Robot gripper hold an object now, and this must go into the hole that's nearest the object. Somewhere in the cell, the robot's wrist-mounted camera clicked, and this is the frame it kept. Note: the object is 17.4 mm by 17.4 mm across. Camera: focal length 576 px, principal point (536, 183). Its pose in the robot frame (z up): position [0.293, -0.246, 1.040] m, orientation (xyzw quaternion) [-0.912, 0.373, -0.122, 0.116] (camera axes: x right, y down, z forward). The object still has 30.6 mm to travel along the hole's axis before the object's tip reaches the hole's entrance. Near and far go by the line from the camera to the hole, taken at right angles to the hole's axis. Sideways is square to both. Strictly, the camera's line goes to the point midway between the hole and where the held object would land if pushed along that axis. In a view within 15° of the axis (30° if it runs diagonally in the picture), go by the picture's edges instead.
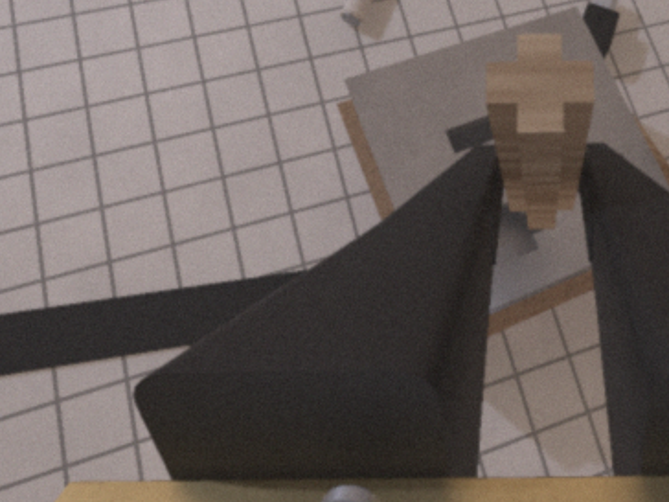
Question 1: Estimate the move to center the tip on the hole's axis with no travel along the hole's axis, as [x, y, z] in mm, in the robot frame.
[-3.4, 1.7, 0.0]
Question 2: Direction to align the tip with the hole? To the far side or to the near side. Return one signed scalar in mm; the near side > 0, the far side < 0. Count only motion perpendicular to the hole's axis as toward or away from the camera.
+3
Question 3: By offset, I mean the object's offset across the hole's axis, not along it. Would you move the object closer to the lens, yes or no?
Yes
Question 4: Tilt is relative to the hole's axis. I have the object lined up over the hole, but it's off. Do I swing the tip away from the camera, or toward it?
Toward the camera.
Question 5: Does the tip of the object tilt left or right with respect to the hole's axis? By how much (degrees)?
right, 7 degrees
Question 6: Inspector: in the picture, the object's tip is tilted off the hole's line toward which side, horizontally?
Right
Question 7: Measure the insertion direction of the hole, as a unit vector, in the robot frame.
[0.00, 0.00, -1.00]
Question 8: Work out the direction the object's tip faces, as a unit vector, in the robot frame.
[0.11, -0.10, -0.99]
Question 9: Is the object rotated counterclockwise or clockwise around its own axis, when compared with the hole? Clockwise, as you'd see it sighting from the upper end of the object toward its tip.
clockwise
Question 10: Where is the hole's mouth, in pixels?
(516, 227)
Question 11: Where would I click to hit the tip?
(541, 198)
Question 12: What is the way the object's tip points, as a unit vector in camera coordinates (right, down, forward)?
[0.01, 0.29, 0.96]
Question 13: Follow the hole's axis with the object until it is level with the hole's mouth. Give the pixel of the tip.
(527, 224)
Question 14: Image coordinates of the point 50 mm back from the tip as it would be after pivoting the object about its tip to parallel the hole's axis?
(578, 126)
